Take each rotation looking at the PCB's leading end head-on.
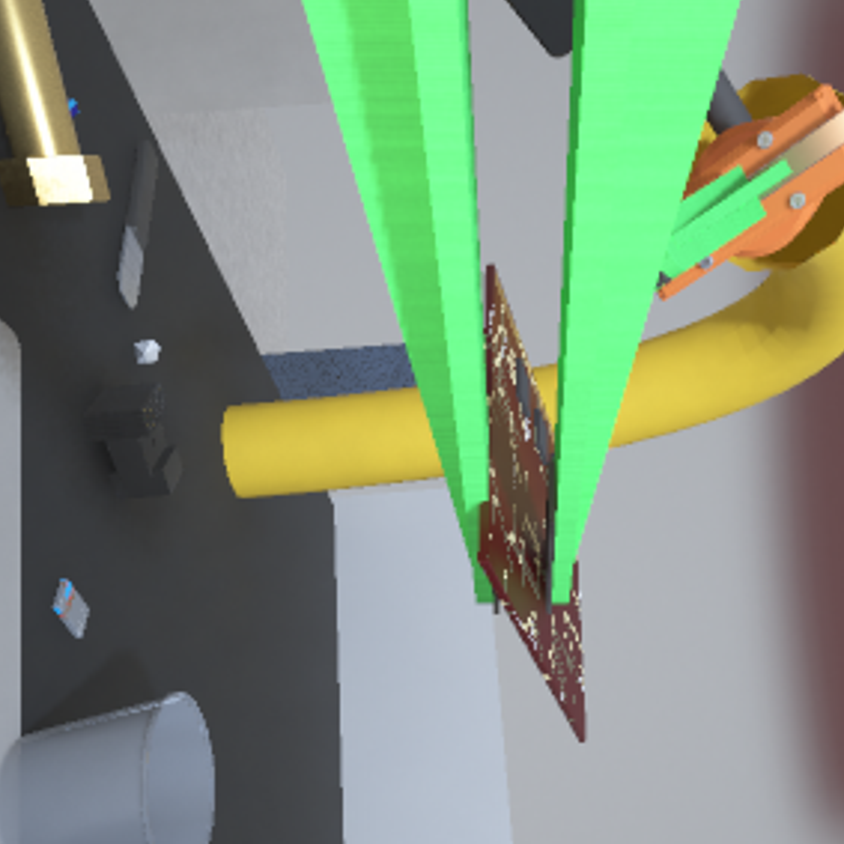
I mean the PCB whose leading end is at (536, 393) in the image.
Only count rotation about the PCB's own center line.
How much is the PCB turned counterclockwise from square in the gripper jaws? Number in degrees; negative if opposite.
-15
